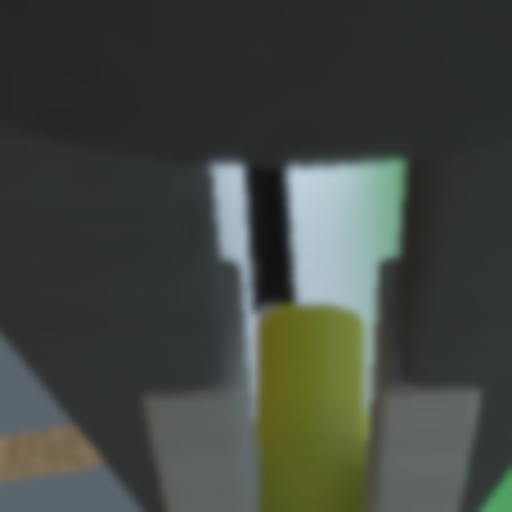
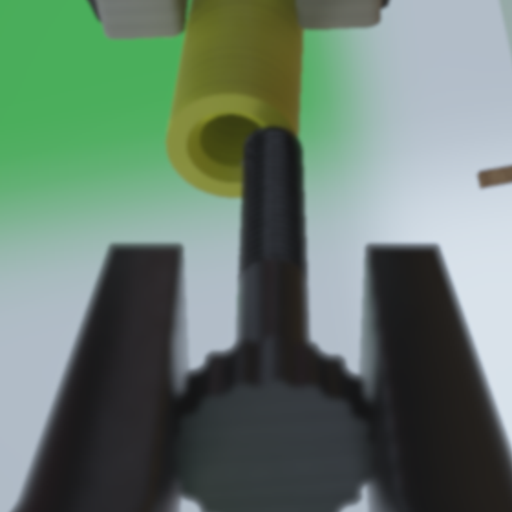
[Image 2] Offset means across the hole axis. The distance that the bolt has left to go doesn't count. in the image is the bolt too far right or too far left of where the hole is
too far right

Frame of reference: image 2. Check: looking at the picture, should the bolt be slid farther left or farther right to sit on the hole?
Farther left

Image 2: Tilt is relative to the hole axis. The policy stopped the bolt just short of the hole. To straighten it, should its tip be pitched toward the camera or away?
Its tip should be pitched toward the camera.

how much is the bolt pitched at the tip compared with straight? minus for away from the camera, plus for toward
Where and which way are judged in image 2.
-8.0°

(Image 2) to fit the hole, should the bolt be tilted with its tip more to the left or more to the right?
right

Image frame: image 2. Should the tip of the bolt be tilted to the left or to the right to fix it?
The tip should be tilted to the right.

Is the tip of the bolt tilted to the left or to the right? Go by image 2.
The tip is tilted to the left.

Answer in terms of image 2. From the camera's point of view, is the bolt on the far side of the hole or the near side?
The near side
